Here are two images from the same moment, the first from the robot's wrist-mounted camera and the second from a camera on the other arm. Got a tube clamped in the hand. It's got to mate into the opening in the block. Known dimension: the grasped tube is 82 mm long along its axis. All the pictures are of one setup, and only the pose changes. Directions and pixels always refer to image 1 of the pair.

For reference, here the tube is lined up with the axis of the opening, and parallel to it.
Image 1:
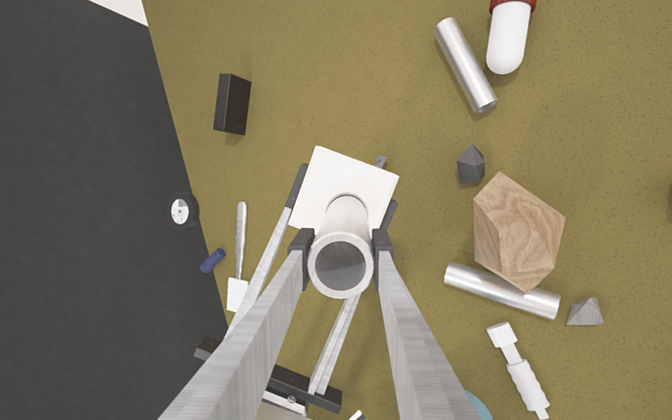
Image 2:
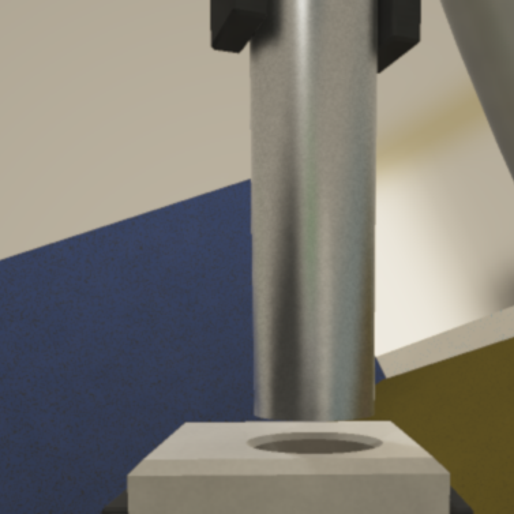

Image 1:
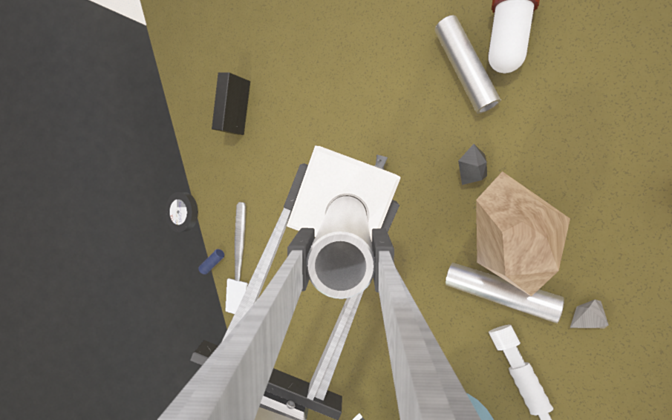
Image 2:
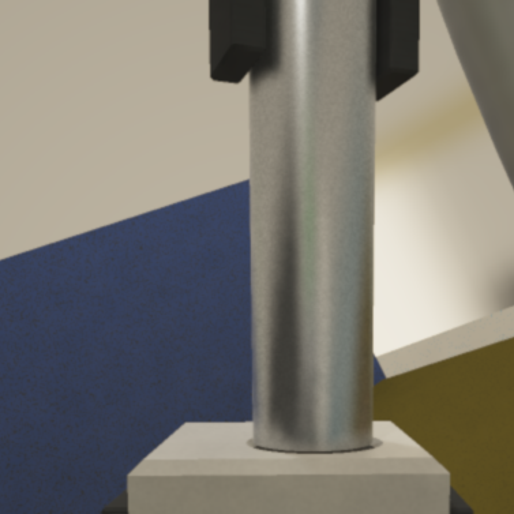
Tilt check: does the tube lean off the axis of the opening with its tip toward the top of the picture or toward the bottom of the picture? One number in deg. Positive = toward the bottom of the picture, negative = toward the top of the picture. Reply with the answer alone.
0
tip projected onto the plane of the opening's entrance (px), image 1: (346, 215)
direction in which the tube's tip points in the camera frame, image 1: [0.04, -0.13, 0.99]
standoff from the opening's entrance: 0.2 mm

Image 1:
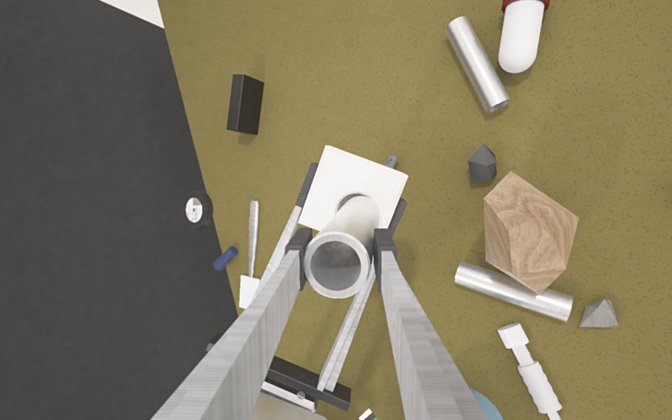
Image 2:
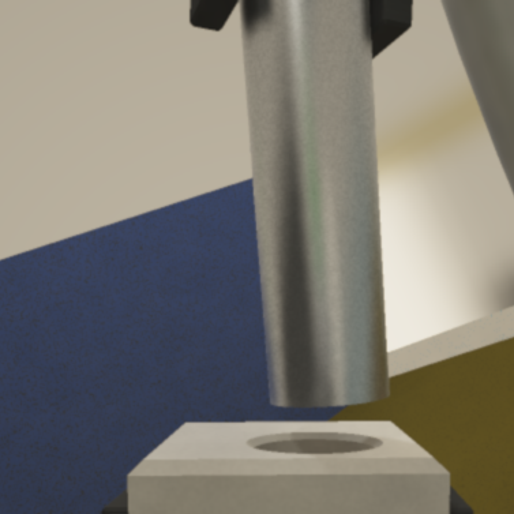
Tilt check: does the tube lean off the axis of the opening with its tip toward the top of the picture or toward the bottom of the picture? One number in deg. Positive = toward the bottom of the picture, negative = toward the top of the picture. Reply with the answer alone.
0
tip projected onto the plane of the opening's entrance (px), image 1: (361, 213)
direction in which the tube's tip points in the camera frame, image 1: [0.15, -0.13, 0.98]
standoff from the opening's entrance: 7.3 mm

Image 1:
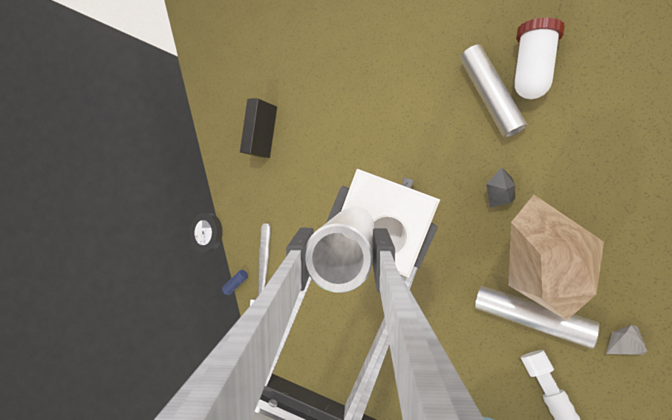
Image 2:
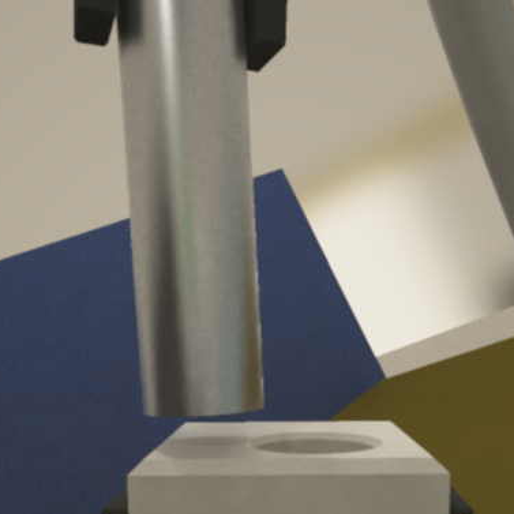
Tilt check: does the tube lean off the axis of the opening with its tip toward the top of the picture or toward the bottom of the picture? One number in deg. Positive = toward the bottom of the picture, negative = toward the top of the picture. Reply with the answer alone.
2
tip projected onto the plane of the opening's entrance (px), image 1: (354, 224)
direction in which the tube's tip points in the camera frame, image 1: [0.10, -0.04, 0.99]
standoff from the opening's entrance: 5.6 mm

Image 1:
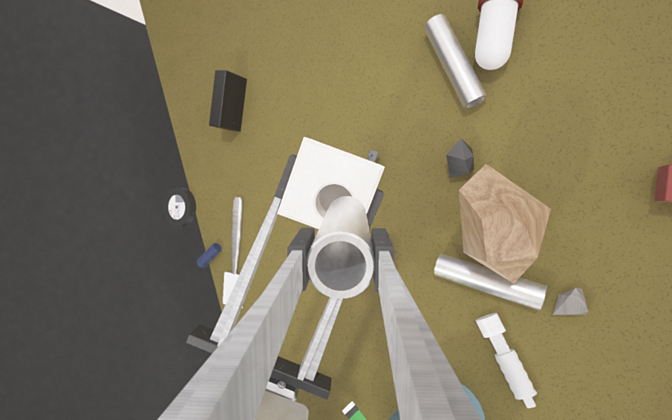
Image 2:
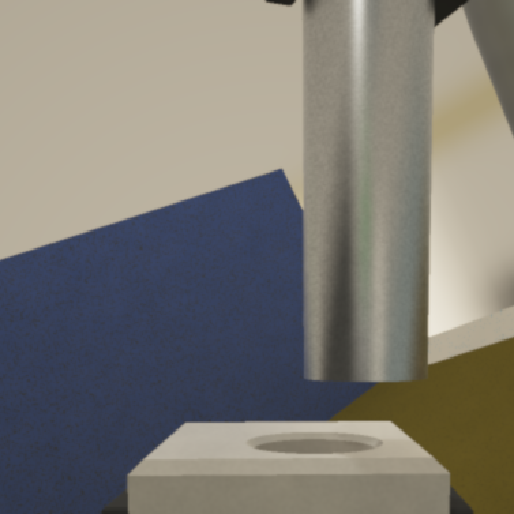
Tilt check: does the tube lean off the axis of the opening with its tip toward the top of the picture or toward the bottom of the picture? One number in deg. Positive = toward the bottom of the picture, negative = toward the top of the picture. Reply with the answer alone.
0
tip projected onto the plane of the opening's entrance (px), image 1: (347, 211)
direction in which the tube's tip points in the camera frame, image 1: [0.04, -0.13, 0.99]
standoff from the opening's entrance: 10.9 mm
